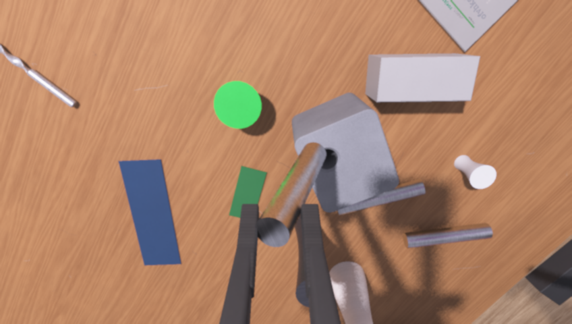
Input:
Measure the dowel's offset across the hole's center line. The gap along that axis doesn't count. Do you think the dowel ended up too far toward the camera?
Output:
Yes
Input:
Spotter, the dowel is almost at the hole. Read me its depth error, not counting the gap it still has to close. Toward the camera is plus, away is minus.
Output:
+15.0 mm
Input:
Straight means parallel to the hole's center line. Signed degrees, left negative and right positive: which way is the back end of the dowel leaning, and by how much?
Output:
-18°
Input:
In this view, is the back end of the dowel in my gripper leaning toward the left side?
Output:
Yes
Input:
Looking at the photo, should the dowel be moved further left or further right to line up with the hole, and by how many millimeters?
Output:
Further right, 6.0 mm
